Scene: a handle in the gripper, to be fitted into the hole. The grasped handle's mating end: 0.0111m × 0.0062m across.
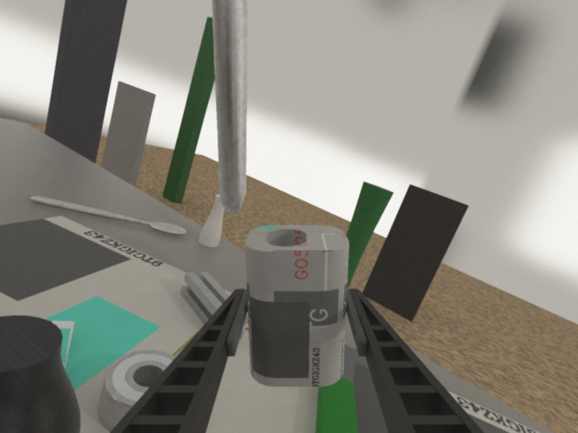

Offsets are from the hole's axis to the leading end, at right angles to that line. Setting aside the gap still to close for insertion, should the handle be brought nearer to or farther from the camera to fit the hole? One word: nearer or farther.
farther
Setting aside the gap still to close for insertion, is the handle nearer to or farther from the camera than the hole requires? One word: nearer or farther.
nearer
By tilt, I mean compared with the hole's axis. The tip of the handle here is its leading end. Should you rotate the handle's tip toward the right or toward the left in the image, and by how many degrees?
Toward the right, 3°
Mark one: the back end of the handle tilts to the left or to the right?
right
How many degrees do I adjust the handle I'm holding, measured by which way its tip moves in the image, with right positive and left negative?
3°
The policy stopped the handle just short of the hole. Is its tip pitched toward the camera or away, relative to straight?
Its tip is pitched away from the camera.
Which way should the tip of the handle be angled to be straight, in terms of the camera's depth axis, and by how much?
Toward the camera, 16°
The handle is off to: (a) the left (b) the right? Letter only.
a
